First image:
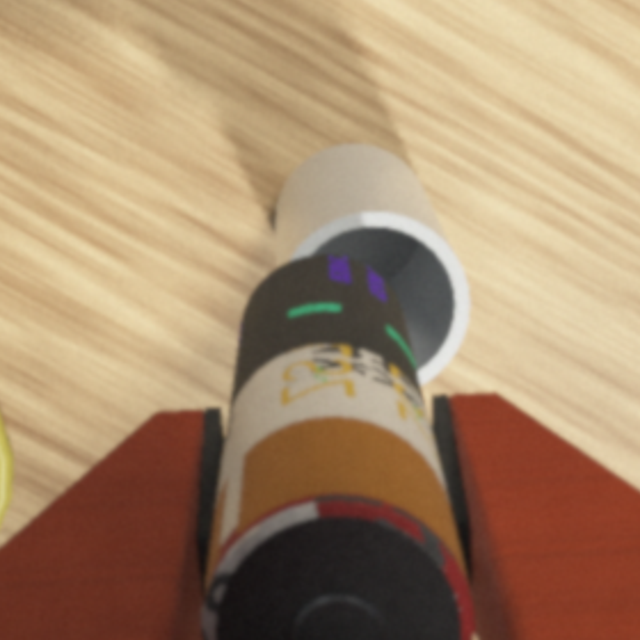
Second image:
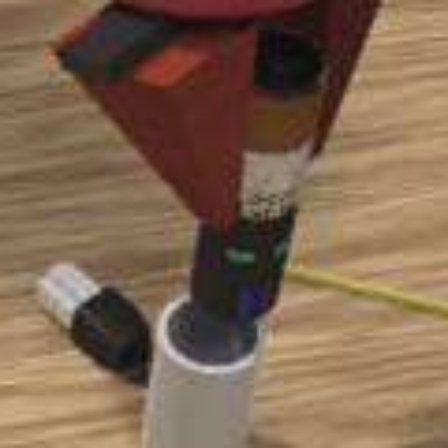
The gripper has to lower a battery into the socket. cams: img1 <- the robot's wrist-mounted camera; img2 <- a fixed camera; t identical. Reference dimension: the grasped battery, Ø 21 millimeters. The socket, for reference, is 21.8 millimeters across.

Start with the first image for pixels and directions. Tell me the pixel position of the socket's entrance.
(373, 306)
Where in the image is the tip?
(323, 334)
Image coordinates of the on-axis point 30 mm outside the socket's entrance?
(392, 389)
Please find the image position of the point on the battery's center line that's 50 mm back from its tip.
(332, 514)
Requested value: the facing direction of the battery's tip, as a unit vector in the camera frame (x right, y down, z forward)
[0.01, -0.14, 0.99]
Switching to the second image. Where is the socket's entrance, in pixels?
(211, 331)
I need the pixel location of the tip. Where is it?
(233, 290)
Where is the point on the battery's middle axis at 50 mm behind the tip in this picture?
(264, 131)
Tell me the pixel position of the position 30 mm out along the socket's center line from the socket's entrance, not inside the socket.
(227, 243)
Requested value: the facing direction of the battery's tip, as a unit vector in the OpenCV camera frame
[-0.02, 0.63, 0.78]
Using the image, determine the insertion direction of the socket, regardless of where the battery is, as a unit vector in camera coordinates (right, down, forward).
[-0.01, 0.62, 0.79]
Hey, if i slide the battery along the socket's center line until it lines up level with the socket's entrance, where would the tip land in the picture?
(228, 314)
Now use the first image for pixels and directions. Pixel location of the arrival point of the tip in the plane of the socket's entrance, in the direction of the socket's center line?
(320, 313)
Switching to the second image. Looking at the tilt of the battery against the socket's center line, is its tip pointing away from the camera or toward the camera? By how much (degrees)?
toward, 1°
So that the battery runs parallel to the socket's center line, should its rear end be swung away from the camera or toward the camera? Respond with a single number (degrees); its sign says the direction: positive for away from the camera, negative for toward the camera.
-1
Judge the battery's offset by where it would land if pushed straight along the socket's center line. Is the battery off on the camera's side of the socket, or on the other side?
the other side
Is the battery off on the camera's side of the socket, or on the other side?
the other side
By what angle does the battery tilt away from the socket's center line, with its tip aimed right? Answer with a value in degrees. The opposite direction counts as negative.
-1
